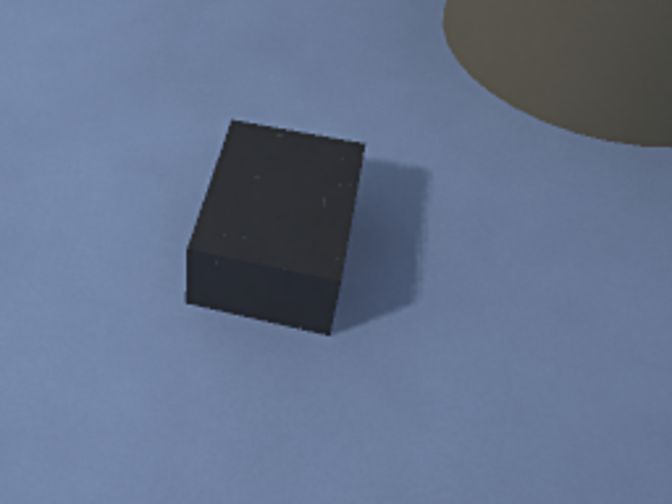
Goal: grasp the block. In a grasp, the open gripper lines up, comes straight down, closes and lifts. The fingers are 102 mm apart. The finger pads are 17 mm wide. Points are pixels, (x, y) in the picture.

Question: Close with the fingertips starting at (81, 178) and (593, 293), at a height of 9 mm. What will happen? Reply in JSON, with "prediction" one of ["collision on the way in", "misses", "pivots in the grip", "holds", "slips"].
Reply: {"prediction": "holds"}
